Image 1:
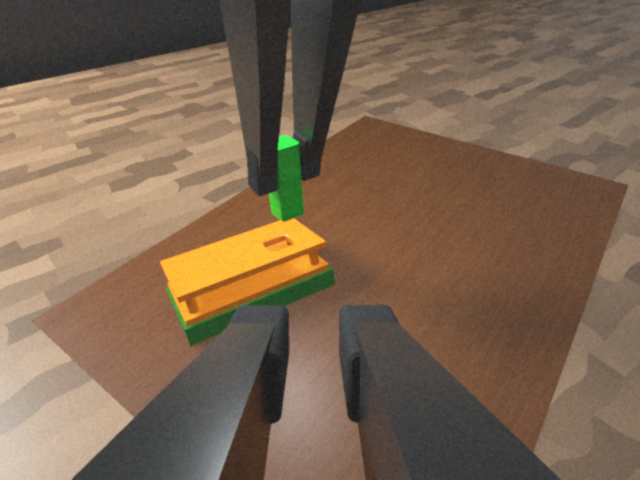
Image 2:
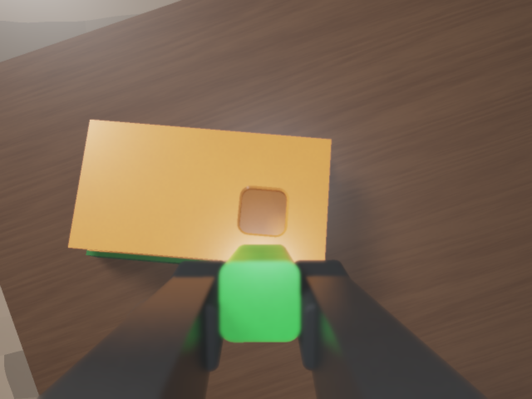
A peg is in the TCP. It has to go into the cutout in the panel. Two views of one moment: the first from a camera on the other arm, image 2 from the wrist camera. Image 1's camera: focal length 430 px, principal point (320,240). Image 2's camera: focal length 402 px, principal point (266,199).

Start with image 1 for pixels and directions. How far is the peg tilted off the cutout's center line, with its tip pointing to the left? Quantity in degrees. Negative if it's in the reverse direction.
3
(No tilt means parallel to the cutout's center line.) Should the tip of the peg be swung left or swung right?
It should be swung right.
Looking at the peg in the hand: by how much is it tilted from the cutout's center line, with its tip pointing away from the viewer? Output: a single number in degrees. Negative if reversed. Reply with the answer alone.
8
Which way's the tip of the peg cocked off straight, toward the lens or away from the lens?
Away
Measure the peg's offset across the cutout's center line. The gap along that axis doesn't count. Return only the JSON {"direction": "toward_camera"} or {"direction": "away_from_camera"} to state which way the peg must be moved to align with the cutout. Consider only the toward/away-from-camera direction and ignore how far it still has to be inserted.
{"direction": "away_from_camera"}
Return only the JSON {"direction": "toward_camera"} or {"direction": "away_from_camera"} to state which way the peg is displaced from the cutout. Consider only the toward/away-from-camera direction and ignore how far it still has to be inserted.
{"direction": "toward_camera"}
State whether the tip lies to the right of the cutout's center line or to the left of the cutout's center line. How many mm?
Right, 7.1 mm
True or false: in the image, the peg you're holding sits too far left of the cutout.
False
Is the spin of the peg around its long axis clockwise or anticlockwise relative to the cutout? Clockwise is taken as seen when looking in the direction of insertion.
Anticlockwise
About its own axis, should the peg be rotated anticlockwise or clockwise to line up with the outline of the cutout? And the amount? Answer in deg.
Clockwise, 5°
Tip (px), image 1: (287,212)
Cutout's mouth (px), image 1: (278,242)
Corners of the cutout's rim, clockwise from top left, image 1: (261,242), (285,233), (296,243), (271,252)
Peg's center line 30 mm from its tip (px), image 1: (281,152)
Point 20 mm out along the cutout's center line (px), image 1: (271,207)
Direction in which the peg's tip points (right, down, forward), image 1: [0.05, 0.81, 0.58]
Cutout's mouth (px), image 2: (263,211)
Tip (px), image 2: (261,269)
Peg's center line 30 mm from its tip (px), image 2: (260,295)
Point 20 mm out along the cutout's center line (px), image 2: (263,198)
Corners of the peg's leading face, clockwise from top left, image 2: (236,244), (287,244), (287,295), (236,295)
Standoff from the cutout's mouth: 23.1 mm
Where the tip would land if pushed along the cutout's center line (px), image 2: (261,270)
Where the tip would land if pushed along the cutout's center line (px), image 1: (295,255)
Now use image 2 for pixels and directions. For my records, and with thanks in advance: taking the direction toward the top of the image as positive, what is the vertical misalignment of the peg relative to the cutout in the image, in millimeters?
-18.0 mm
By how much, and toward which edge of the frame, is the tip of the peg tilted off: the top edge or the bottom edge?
9° toward the top edge
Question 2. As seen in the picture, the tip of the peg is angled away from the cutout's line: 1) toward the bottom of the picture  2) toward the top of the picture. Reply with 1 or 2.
2
